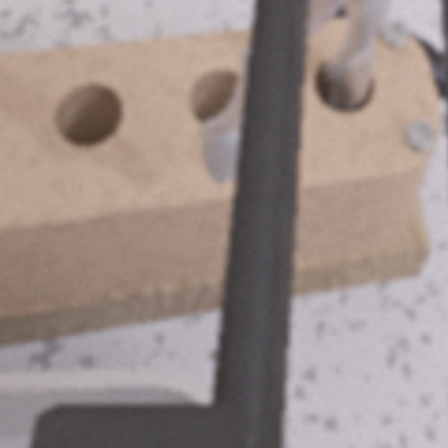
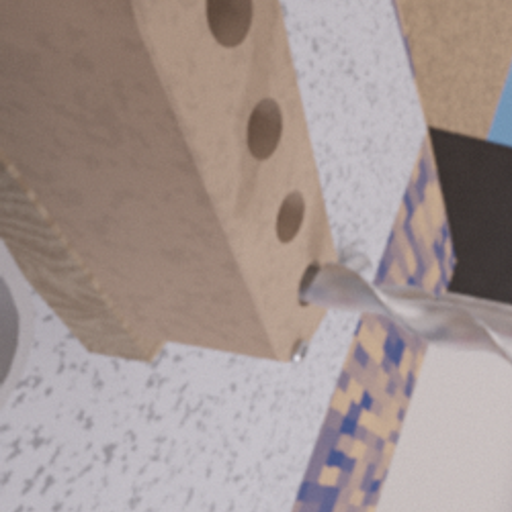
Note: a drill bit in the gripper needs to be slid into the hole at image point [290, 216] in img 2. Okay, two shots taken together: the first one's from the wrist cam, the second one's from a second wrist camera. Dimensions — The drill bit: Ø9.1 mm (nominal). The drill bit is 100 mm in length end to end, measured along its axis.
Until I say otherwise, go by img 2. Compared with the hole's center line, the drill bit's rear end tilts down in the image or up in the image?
Down
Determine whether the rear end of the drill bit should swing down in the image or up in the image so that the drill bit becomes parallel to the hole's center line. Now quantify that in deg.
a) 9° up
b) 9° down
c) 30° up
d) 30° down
a
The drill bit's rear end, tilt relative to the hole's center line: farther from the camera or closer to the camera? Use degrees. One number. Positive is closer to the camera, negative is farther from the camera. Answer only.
-7
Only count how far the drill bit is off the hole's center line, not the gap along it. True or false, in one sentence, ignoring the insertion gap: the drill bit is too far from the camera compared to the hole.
False, it is not too far from the camera.
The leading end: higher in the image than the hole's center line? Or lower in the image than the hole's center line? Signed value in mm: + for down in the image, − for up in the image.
11
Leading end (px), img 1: (214,157)
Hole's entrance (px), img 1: (221,98)
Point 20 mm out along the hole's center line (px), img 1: (229,36)
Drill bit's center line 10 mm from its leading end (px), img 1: (231,127)
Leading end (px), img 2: (317,280)
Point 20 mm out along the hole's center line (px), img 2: (387,237)
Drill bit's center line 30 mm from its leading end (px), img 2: (468,334)
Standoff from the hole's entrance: 13 mm
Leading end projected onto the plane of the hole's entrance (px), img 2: (242,265)
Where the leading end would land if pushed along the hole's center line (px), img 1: (208,197)
